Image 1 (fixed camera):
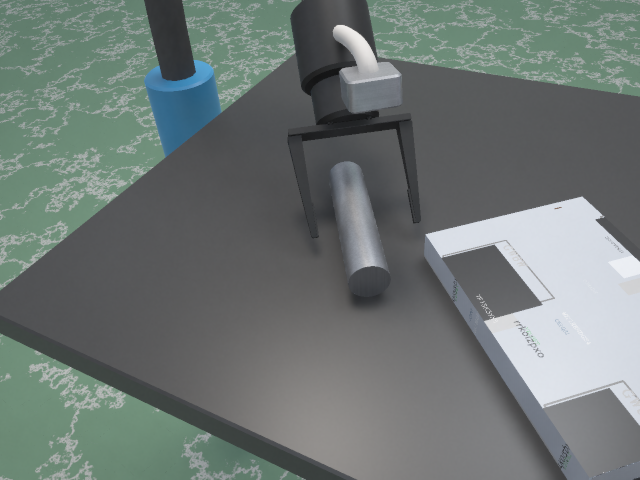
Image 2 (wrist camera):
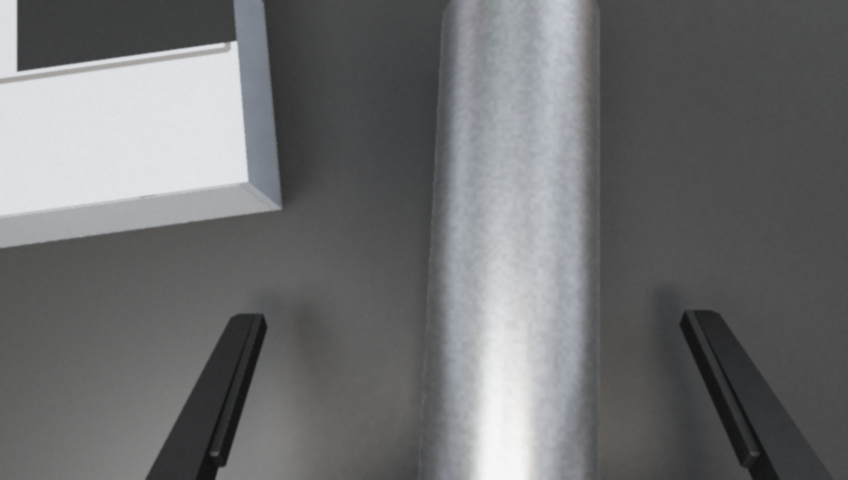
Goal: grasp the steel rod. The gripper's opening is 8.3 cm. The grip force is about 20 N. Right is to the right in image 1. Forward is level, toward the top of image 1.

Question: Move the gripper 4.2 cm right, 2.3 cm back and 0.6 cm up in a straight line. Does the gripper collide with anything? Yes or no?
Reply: Yes
